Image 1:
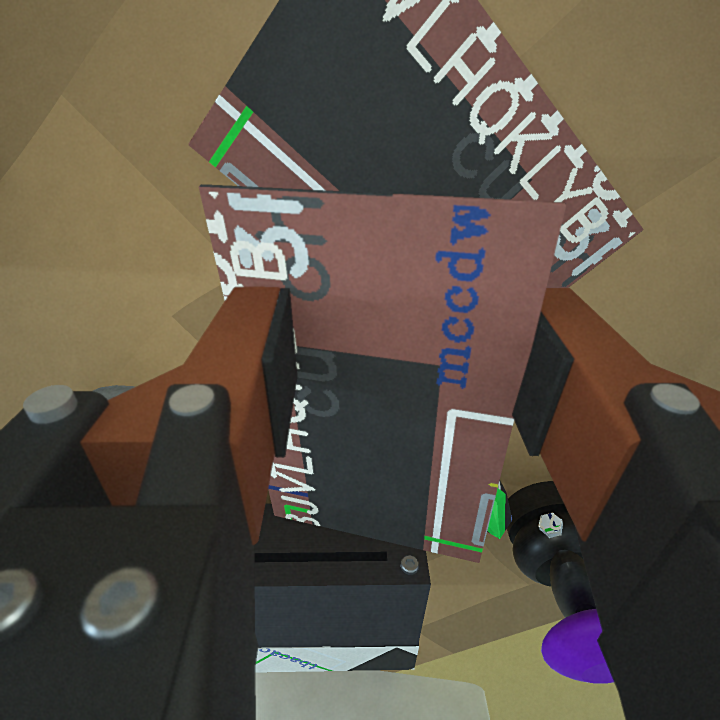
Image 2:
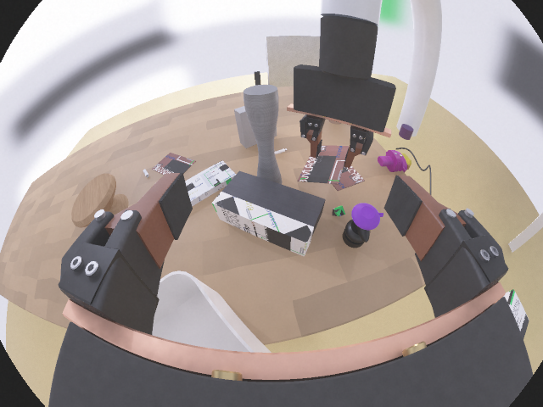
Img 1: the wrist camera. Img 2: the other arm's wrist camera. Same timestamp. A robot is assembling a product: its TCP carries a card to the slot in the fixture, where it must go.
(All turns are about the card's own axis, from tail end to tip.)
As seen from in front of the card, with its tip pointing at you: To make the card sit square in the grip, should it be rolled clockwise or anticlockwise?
clockwise
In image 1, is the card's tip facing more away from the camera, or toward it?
away
